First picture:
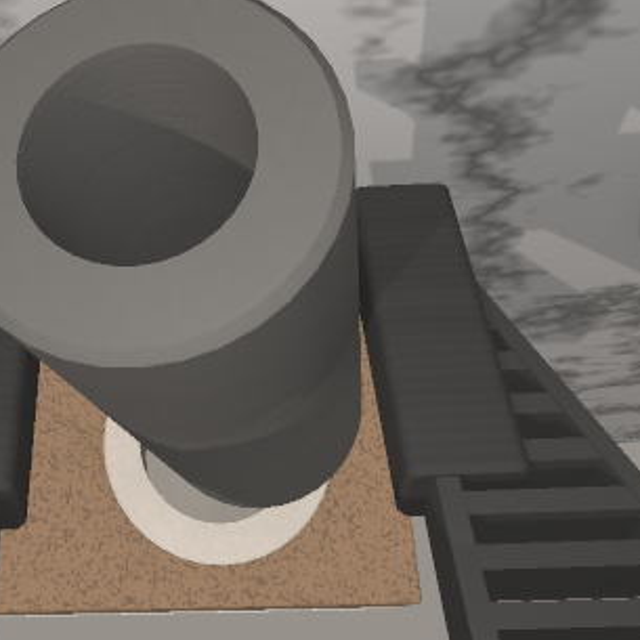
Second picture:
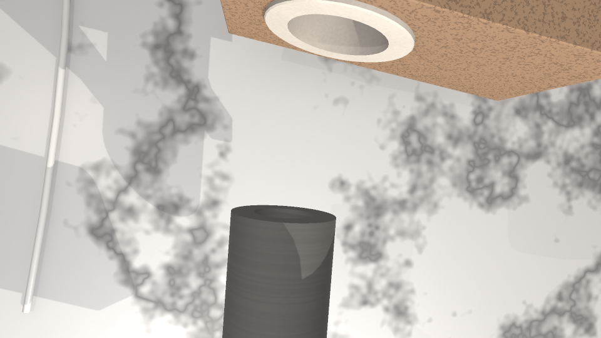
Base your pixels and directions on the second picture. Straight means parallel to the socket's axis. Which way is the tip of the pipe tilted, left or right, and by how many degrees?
Left, 8 degrees

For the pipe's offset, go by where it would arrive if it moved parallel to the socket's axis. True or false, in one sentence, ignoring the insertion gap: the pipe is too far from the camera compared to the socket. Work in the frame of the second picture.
False, it is not too far from the camera.

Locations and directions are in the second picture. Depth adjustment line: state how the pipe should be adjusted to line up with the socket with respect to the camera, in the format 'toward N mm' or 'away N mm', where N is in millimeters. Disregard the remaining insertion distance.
away 4 mm

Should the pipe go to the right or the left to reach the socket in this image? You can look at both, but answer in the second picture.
The right

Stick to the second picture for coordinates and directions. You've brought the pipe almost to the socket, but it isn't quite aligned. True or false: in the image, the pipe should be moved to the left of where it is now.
False
